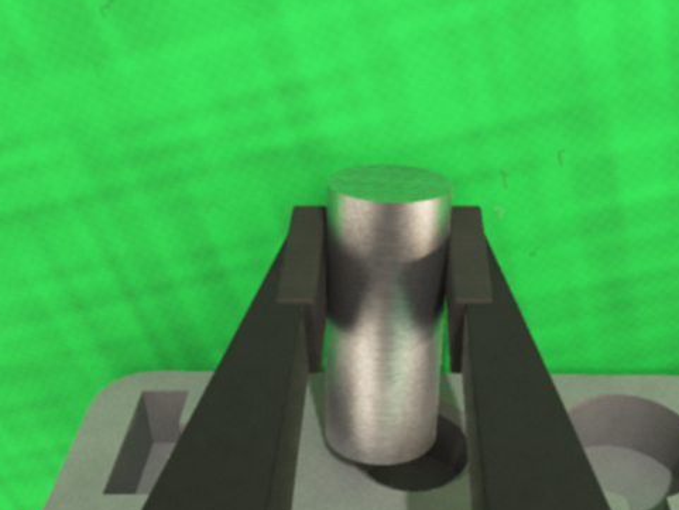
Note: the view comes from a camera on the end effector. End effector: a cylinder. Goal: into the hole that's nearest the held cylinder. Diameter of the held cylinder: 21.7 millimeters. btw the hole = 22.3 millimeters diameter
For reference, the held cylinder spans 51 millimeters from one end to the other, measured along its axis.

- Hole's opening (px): x=413, y=441
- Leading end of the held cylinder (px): x=380, y=431
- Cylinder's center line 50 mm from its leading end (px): x=390, y=187
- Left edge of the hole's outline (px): x=356, y=440
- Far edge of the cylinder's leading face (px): x=381, y=401
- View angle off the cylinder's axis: 56 deg
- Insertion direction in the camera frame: [-0.01, 0.83, 0.55]
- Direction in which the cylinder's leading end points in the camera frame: [-0.04, 0.92, 0.40]
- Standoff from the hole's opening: 2.1 mm
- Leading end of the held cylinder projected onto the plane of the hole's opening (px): x=380, y=438
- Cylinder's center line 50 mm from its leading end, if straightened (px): x=379, y=207
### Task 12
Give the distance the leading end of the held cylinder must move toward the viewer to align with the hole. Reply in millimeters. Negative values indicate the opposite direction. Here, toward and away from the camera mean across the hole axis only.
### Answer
+0.5
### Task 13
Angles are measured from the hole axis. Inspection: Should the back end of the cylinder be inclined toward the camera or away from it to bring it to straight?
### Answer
The back end should be inclined 10° toward the camera.
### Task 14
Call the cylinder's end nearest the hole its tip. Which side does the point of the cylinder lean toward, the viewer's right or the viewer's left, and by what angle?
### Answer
The viewer's left, 2°
